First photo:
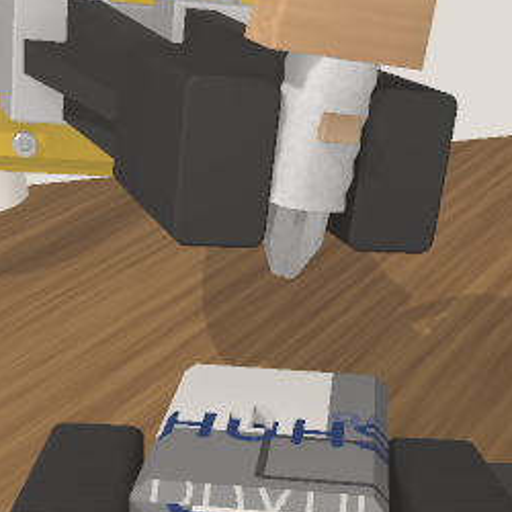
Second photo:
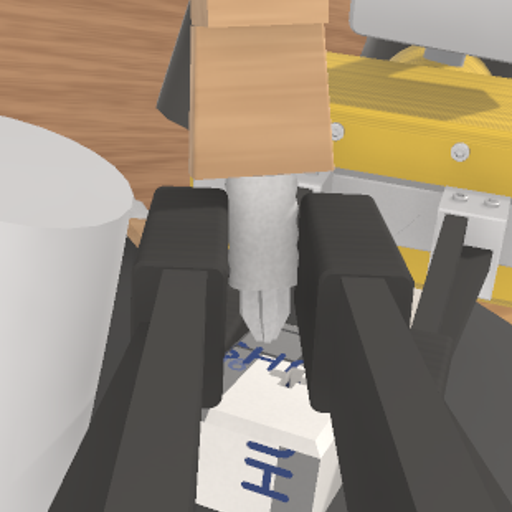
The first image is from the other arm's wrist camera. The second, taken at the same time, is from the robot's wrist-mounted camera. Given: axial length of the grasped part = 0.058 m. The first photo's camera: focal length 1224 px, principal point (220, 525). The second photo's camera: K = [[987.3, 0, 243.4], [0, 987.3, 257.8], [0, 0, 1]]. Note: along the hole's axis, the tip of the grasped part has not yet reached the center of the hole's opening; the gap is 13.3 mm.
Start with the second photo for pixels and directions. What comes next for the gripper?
Tilt the grasped part's back end 9° right and 5° closer to the camera, pivoting on its leading end. Twist it 34° clockwise, as seen from its back end. Move the grasped part 5.1 mm right and 14.5 mm farther from the camera. Then guide it straight in.

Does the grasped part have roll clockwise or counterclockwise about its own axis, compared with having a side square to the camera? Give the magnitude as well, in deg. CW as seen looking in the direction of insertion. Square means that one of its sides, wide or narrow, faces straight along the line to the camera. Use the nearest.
12° counterclockwise

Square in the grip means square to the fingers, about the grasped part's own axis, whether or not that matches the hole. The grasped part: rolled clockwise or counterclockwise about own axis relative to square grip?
counterclockwise
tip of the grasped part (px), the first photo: (283, 273)
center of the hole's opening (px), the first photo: (263, 416)
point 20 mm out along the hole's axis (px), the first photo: (271, 247)
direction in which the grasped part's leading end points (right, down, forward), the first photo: [-0.20, 0.86, 0.47]
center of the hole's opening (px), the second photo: (291, 377)
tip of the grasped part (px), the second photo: (265, 339)
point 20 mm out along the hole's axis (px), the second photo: (307, 271)
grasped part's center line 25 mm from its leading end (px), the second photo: (261, 180)
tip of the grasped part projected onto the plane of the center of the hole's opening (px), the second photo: (255, 413)
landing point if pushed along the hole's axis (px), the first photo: (278, 375)

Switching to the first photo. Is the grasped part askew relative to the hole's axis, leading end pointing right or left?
left

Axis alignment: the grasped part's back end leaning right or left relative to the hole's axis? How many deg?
10° right
